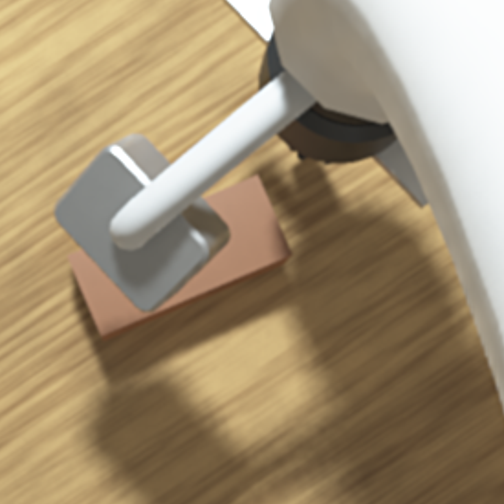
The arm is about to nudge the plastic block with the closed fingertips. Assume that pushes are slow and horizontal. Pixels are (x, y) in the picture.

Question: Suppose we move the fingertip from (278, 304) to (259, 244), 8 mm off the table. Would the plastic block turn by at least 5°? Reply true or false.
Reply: true
